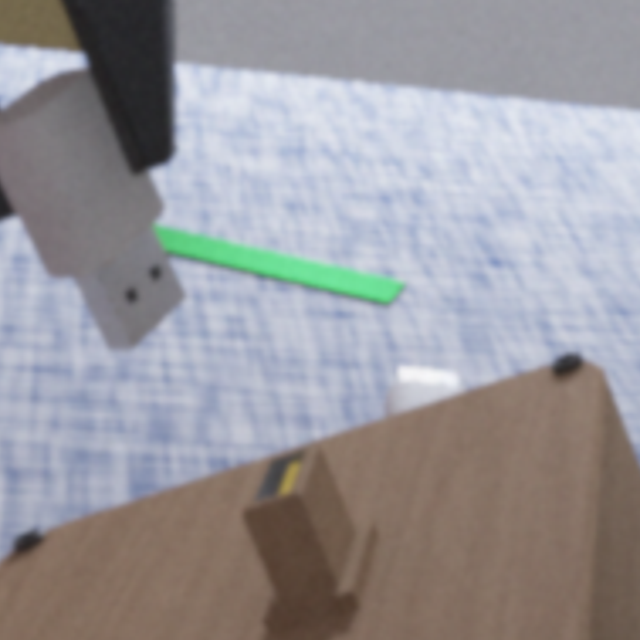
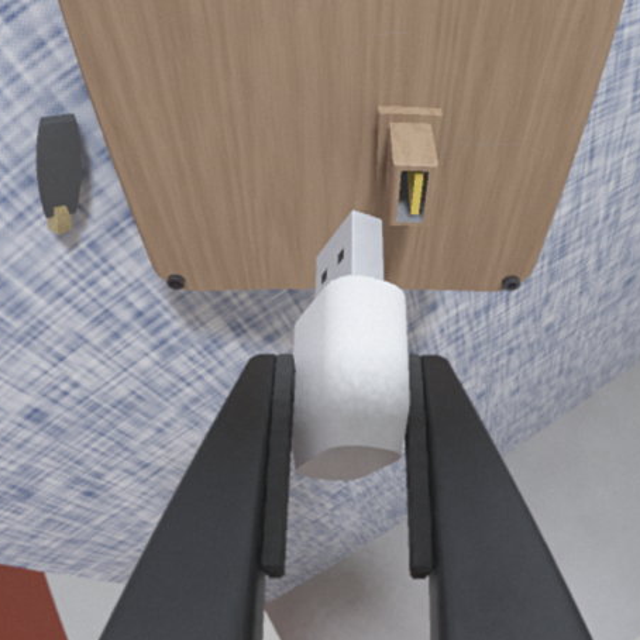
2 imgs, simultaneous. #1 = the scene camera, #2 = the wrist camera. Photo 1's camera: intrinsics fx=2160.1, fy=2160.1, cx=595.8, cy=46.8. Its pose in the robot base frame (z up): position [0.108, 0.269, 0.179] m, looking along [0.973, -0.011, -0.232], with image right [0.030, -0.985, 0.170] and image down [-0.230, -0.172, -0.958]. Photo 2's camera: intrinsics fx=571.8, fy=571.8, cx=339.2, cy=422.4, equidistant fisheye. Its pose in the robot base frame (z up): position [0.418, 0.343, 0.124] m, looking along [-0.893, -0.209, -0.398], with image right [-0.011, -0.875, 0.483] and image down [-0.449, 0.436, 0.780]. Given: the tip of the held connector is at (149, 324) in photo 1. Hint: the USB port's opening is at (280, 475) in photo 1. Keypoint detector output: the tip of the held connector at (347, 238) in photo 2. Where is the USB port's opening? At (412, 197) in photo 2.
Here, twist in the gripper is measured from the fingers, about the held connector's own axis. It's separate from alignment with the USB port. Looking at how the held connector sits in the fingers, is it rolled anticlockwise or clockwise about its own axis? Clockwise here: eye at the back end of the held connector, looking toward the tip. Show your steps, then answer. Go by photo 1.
Across its tip, its midline runs from (121, 351) to (175, 298)
Square in the fingers, that would run from (140, 347) to (157, 303)
So it's rolled about 26° clockwise
So: clockwise

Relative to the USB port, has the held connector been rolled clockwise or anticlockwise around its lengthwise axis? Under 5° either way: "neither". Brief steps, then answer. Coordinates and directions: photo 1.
Across its tip, its midline runs from (121, 351) to (175, 298)
Matched to the USB port, that would run from (140, 347) to (157, 303)
So it's rolled about 26° clockwise
So: clockwise

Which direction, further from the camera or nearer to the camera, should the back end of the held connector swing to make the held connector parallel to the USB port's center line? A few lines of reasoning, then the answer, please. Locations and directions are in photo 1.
If it were straight, the held connector would be seen about 76° from end-on
It's seen about 69° from end-on
Its back end leans 76 - 69 = 7° nearer to the camera, so its tip points further from the camera
So: further

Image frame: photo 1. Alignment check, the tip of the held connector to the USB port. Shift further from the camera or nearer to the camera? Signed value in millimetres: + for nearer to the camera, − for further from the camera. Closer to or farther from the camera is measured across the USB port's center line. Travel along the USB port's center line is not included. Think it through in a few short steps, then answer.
Photo 1: tip at (149, 324), USB port at (280, 475)
Photo 2: tip at (347, 238), USB port at (412, 197)
Let g be the gap along the axis, d the offset away from photo 1's camera, and s the offset to the right in photo 1
s ≈ -7.4 mm
In photo 1 it looks 23.7 mm out along the axis: 0.94 g + 0.33 d = 23.7
In photo 2 it looks 4.9 mm out along the axis: 0.66 g - 0.74 d - 0.13 s = 4.9
Solving: g = 20.6 mm, d = 13.1 mm
So: +13.1

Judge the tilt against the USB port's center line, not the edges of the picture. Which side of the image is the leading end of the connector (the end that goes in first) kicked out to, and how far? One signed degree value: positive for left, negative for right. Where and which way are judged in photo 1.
-2°

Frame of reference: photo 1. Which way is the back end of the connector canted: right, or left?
It's canted left.

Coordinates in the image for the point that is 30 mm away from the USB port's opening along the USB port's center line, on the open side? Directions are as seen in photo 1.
(187, 254)

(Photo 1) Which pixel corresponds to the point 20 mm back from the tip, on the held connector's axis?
(82, 186)

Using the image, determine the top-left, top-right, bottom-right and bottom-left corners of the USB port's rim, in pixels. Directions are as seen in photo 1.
(270, 460), (306, 448), (290, 490), (252, 503)

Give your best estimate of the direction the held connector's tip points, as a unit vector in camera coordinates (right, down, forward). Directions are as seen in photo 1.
[0.34, 0.88, 0.32]

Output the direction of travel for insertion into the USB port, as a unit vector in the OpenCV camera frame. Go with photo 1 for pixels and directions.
[0.34, 0.92, 0.21]

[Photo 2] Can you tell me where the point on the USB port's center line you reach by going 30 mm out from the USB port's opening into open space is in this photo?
(425, 333)

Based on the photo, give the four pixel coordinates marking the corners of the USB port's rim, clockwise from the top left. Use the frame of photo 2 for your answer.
(401, 170), (429, 171), (422, 222), (396, 221)

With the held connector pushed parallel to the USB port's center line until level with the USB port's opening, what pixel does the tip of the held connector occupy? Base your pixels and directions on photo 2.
(348, 152)

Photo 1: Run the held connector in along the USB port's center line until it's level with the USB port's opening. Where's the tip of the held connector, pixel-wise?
(211, 469)

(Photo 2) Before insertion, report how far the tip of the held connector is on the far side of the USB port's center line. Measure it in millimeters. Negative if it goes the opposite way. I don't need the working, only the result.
-10.7
